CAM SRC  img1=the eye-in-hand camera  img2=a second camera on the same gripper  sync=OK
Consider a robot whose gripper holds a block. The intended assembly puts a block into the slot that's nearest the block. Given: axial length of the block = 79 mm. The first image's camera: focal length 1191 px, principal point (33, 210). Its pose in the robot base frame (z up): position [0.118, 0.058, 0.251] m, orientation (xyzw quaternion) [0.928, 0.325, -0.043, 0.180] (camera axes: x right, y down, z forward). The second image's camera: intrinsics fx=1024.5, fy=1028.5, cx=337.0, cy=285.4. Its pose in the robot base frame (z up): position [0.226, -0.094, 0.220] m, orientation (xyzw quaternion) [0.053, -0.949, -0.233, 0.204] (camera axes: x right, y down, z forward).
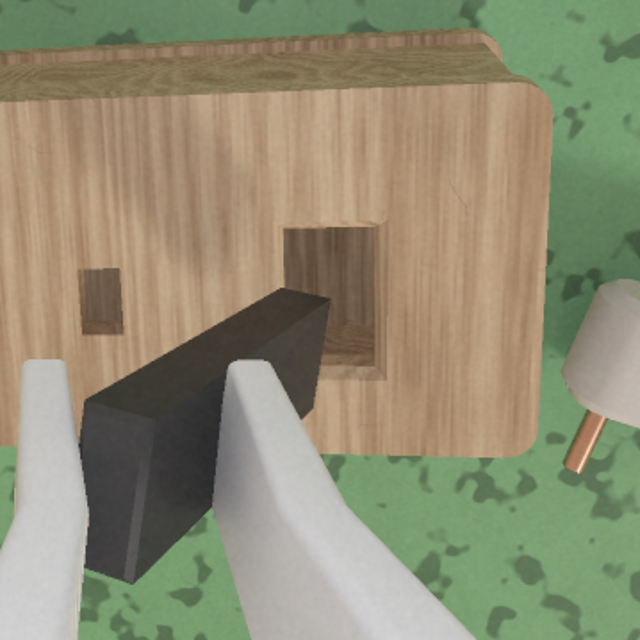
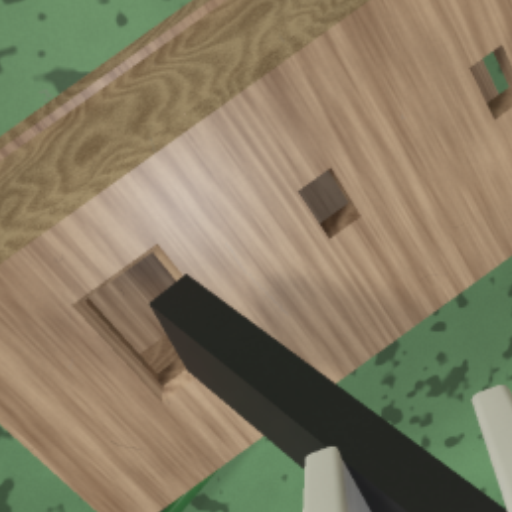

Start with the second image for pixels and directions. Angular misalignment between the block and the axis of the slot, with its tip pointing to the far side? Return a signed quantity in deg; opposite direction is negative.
-8.2
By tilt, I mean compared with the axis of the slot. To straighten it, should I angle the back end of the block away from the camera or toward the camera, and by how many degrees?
Toward the camera, 8.2 degrees
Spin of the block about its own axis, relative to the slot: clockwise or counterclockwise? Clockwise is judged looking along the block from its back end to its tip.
Clockwise
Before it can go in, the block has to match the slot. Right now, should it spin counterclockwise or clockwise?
counterclockwise
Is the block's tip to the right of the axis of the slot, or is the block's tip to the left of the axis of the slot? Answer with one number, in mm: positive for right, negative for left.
4
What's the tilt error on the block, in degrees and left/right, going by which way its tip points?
17.7° left
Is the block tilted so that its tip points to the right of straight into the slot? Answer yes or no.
no
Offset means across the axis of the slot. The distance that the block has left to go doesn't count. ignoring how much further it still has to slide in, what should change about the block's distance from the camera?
make it farther
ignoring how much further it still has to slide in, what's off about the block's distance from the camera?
it's too close
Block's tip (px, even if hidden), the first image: (298, 346)
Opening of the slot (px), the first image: (329, 301)
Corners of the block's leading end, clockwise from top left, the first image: (286, 292), (326, 301), (310, 401), (271, 391)
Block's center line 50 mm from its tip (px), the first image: (196, 424)
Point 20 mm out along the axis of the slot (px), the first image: (334, 349)
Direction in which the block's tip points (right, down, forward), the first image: [0.46, -0.10, 0.88]
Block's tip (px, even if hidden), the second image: (184, 321)
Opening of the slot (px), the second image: (159, 326)
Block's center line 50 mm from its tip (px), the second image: (369, 468)
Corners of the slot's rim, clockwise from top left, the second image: (86, 305), (154, 256), (228, 345), (164, 391)
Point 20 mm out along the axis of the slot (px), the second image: (185, 383)
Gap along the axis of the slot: 10 mm
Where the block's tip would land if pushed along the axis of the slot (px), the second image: (171, 295)
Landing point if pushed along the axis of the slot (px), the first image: (297, 323)
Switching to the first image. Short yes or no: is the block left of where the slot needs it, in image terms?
Yes
